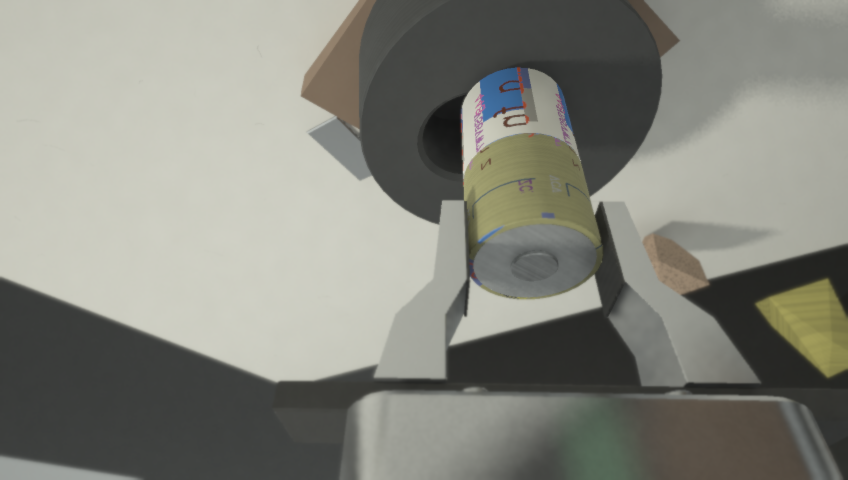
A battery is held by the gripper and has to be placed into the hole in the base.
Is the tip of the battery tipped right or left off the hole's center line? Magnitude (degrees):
Right, 7°

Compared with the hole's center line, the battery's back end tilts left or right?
Left

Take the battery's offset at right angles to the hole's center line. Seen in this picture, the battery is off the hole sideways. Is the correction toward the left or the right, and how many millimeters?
Toward the left, 15 mm

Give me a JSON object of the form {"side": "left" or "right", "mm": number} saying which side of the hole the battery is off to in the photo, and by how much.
{"side": "right", "mm": 15}

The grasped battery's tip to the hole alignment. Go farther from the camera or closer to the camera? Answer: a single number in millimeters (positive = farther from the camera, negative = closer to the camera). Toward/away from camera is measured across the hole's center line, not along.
8

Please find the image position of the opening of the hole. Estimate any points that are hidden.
(472,140)

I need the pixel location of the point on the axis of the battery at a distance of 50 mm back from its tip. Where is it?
(529,230)

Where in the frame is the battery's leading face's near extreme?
(501,69)

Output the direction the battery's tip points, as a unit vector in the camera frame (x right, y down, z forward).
[0.02, -0.77, 0.64]

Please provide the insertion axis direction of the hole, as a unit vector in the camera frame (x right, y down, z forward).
[-0.09, -0.75, 0.65]

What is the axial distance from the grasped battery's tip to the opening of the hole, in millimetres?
3 mm

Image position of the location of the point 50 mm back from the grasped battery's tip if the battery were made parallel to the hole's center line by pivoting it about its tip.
(551,226)
